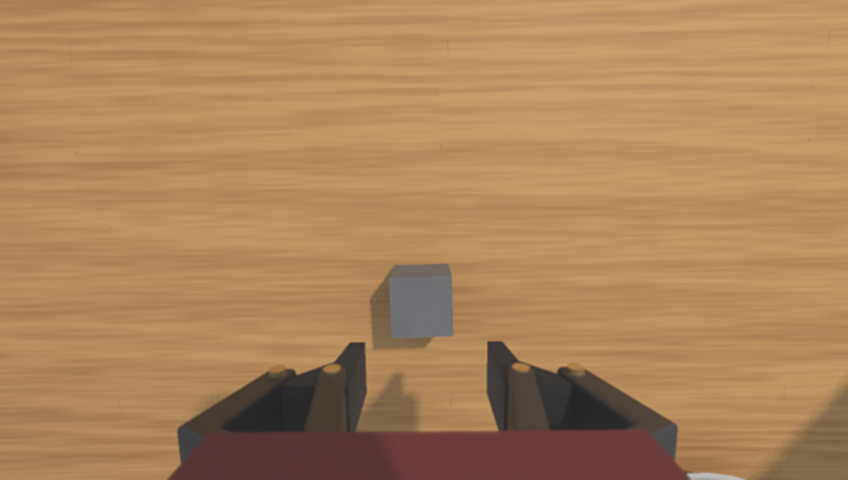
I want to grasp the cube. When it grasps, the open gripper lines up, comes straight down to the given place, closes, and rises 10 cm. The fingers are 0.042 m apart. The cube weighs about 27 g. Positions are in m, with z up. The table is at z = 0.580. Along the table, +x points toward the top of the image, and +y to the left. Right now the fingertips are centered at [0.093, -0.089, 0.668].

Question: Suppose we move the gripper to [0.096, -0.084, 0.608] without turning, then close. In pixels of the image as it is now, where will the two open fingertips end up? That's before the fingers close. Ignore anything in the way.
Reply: [376, 304] and [458, 304]

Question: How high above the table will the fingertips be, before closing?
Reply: 0.028 m

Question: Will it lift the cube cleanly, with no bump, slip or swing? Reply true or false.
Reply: true

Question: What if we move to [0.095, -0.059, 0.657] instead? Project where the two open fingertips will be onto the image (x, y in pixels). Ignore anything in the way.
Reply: [293, 348] and [404, 347]

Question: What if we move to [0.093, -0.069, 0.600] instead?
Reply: [349, 306] and [428, 306]

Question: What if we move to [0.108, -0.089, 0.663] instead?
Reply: [367, 320] and [485, 319]

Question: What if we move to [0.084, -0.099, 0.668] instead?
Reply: [396, 391] and [515, 390]
